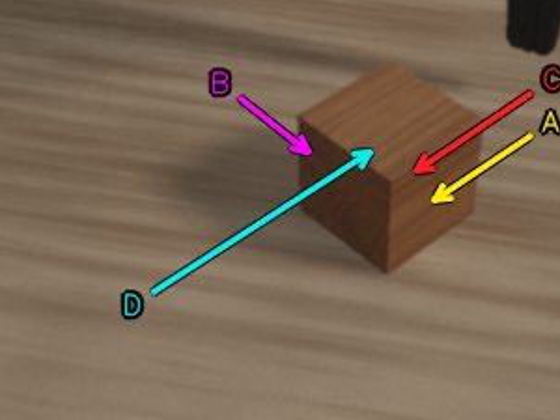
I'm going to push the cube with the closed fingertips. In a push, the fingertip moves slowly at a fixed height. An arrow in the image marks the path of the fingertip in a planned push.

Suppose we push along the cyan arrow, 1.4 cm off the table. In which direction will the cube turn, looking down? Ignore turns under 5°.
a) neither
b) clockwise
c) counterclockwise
b

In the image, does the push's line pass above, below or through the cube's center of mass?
Above it

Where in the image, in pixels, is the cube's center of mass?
(388, 165)

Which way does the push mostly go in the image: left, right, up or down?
right

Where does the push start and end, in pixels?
From (153, 291) to (370, 152)
